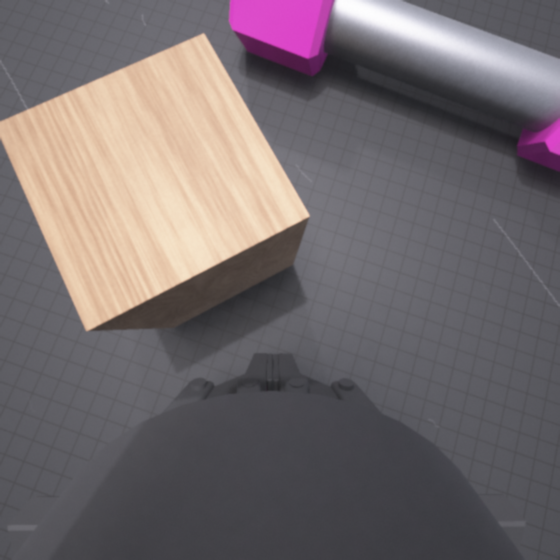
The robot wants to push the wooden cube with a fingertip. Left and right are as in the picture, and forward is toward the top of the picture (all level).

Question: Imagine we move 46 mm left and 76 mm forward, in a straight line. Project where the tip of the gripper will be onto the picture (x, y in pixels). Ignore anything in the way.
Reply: [165, 186]

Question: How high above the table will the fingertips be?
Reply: 8 mm

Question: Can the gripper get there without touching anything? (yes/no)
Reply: no
